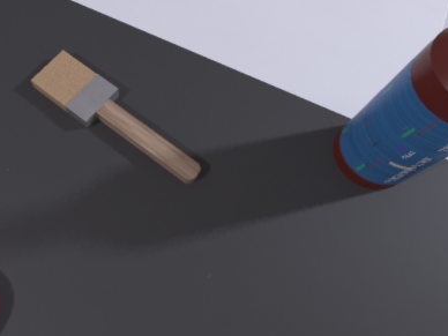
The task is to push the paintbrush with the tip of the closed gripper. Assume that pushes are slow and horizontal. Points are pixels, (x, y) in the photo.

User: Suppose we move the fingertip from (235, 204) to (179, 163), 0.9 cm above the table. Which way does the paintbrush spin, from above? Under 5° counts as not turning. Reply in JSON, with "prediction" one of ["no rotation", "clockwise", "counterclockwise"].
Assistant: {"prediction": "no rotation"}
